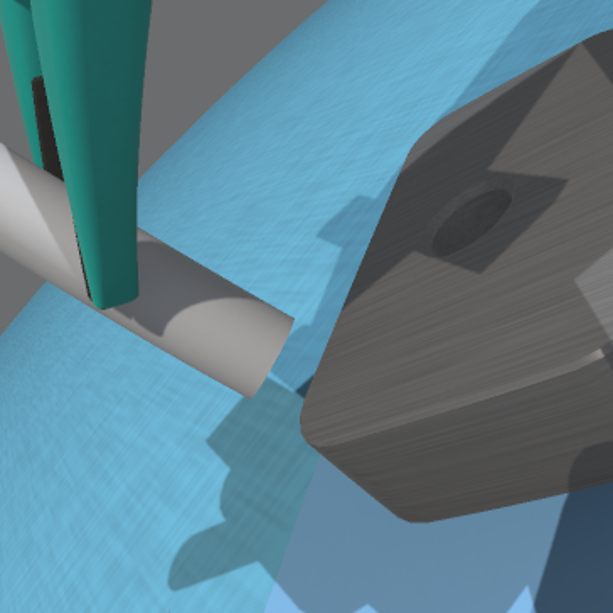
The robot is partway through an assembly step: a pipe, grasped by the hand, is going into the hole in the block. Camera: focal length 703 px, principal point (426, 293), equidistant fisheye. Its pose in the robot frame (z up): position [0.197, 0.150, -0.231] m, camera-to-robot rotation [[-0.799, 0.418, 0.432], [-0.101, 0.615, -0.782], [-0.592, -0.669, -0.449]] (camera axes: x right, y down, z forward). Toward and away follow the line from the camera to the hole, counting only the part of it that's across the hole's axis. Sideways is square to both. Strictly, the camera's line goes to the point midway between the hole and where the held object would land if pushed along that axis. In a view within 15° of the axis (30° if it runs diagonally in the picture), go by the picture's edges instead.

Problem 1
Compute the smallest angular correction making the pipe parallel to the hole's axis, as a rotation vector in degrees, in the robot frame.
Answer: [-2, -21, 0]
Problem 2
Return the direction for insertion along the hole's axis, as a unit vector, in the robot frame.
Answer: [0.00, 0.00, -1.00]
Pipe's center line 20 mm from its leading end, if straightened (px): (166, 258)
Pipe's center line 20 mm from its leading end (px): (144, 285)
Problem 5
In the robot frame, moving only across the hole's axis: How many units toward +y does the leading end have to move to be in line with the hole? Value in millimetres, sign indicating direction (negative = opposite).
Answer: -18.7
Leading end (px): (271, 358)
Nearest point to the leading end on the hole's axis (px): (446, 191)
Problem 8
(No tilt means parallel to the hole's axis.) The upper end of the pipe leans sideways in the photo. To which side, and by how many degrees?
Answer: Left, 16.5°
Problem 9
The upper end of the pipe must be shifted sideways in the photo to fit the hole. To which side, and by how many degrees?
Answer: Right, 16.5°
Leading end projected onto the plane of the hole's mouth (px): (294, 380)
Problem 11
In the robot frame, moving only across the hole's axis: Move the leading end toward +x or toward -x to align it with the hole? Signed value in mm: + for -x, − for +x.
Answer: 27.5
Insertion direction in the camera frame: [0.59, 0.67, 0.45]
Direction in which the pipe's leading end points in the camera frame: [0.84, 0.50, 0.23]
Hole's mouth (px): (466, 216)
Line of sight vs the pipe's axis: 84.8°
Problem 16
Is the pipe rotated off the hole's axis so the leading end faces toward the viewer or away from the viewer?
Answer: Toward
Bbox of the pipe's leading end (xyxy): [249, 318, 294, 399]
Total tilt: 21.2°
